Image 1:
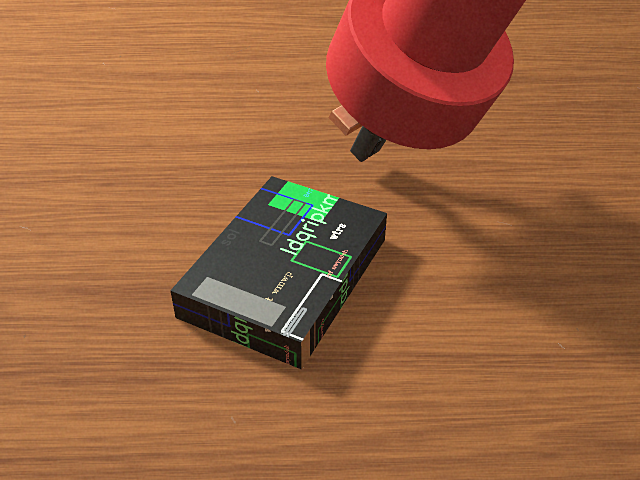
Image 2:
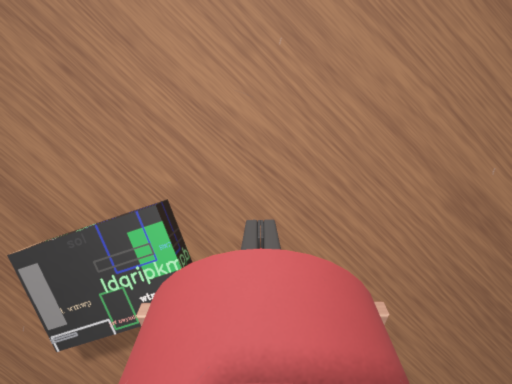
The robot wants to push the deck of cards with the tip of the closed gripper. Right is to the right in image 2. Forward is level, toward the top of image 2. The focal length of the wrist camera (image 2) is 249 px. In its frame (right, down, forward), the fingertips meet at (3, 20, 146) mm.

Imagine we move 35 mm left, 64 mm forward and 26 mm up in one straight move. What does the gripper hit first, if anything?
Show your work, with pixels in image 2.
Path of the gripper's tip: (260, 226) to (183, 104)
Height above the table: 13 mm to 39 mm
Nothing is in the way.
Answer: Nothing

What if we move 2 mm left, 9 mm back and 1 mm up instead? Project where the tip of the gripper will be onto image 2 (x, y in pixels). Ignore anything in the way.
(257, 242)
